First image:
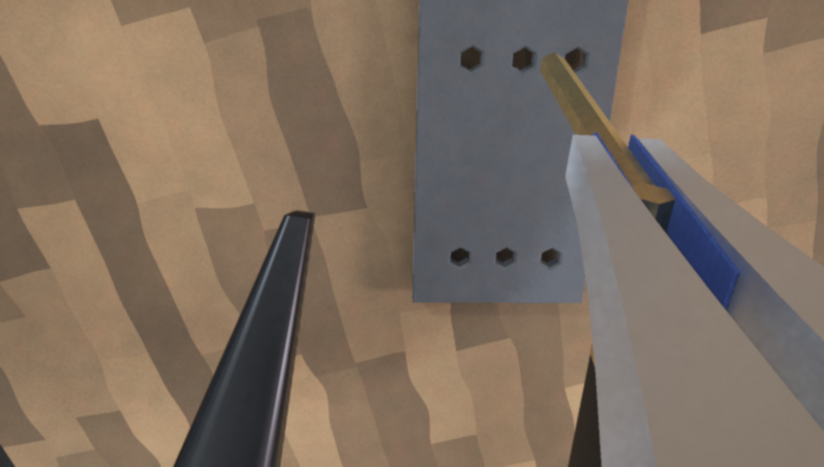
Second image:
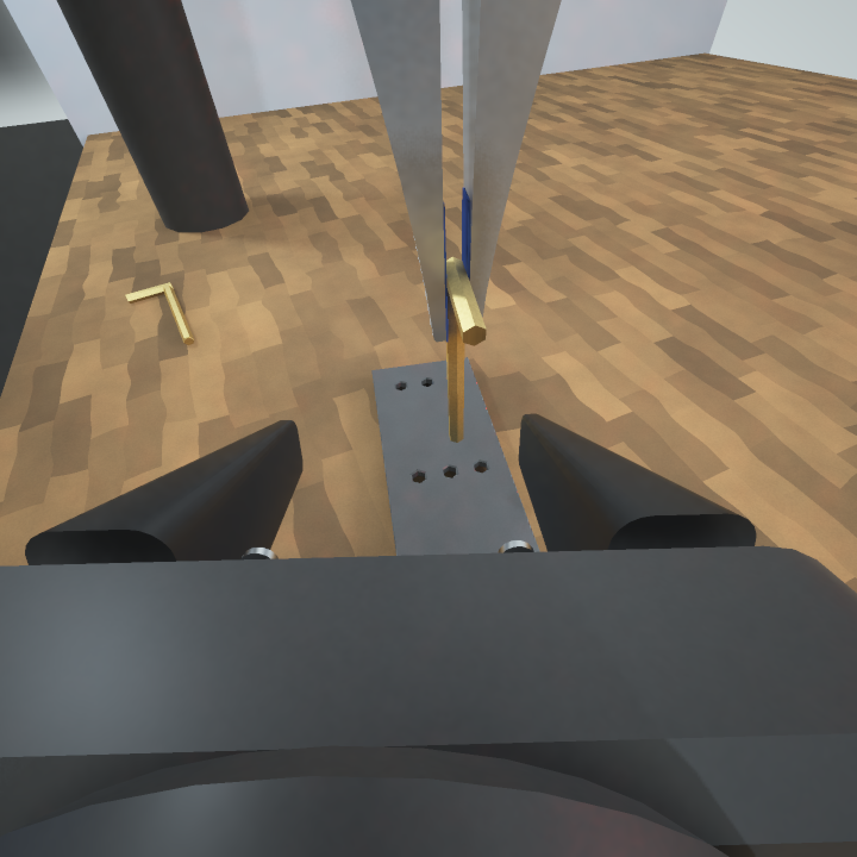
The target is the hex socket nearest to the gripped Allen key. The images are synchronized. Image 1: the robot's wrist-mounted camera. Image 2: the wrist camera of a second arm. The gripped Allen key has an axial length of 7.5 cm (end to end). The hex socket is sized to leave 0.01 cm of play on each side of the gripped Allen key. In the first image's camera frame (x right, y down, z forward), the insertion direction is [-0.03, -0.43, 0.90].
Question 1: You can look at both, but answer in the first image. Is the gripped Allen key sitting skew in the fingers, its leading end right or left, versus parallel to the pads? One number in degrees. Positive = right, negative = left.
0
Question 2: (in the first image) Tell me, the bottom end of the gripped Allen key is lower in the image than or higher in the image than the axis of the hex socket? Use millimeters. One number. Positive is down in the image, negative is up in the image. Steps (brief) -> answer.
Leading end at [552, 64], hex socket at [523, 60]
Gap along the axis ≈ 18.0 mm
Pushed straight in, it lands at [536, 49]
Its miss has a component of 10.8 px up in the image
Scale that way ≈ 4.03 px/mm
Offset = 10.8 / 4.03 = 2.7 mm
=> -2.7
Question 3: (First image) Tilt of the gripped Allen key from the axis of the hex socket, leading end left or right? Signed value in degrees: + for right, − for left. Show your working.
Leading end at [552, 64]
30 mm back along its center line: [580, 108]
If it were straight, that would be at [587, 98]
The difference has a component of 5.8 px left
At about 5.29 px/mm, that's 5.8 / 5.29 = 1.1 mm
Its back end leans asin(1.1 / 30) = 2° that way, so its leading end points right
=> 2
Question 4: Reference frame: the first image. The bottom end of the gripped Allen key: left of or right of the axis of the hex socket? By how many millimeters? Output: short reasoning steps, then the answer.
Leading end at [552, 64], hex socket at [523, 60]
Gap along the axis ≈ 18.0 mm
Pushed straight in, it lands at [536, 49]
Its miss has a component of 11.8 px right
Scale that way ≈ 3.93 px/mm
Offset = 11.8 / 3.93 = 3.0 mm
=> 3.0 mm right
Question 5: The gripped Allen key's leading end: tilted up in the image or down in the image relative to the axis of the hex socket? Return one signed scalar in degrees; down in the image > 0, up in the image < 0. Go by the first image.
-4
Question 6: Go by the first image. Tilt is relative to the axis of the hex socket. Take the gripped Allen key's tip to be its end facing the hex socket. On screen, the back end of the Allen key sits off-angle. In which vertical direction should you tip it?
Up
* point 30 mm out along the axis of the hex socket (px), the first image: [549, 89]
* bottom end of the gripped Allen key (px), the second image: [456, 437]
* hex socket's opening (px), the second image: [450, 471]
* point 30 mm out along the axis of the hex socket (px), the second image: [450, 422]
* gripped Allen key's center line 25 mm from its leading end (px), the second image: [455, 394]
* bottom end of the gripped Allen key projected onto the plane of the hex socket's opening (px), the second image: [455, 465]
